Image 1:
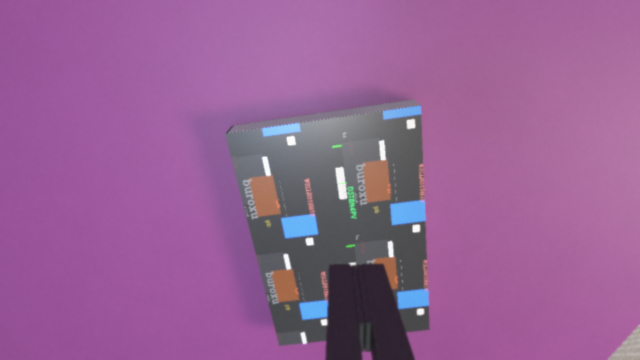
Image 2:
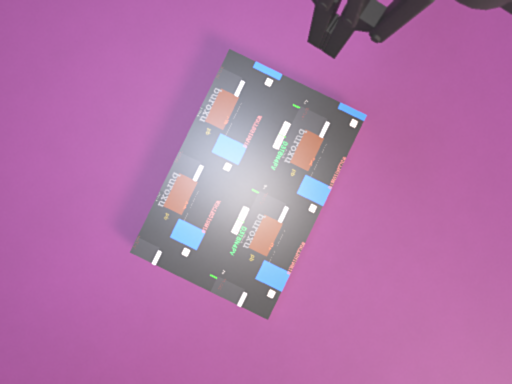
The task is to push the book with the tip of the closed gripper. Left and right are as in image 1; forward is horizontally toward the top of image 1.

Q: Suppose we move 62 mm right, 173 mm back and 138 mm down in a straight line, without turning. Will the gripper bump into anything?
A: No
